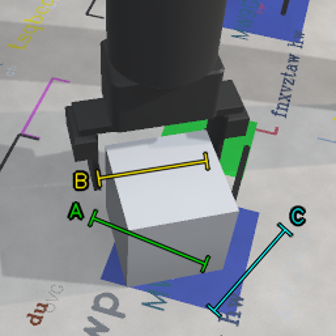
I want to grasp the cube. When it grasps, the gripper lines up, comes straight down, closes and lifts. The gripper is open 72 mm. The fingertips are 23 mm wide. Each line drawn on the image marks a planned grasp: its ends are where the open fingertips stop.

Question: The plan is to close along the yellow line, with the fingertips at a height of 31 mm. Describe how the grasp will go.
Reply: It's held firmly, and lifts cleanly.
